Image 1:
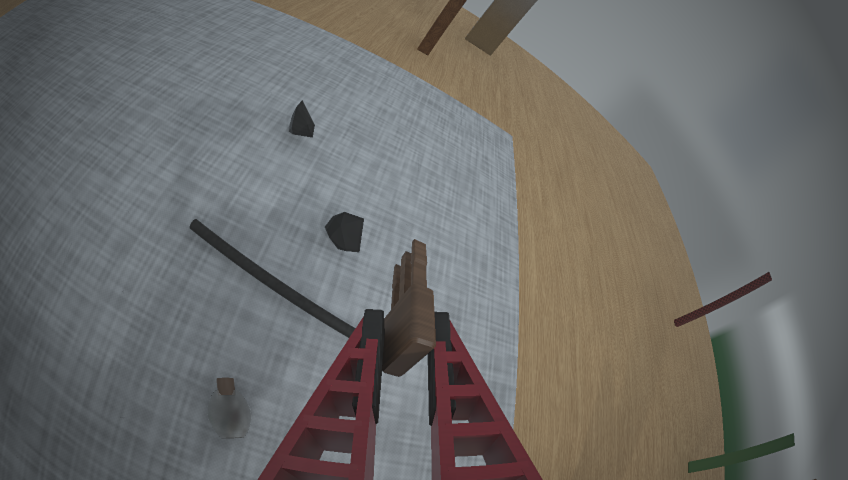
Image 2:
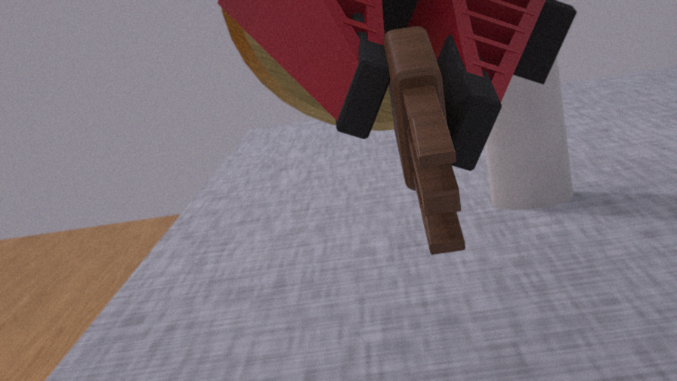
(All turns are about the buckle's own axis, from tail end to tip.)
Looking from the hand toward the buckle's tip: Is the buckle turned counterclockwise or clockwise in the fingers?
clockwise

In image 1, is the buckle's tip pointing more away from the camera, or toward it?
away

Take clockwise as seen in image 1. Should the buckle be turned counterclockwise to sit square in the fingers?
yes

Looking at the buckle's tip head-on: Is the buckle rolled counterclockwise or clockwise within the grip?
counterclockwise
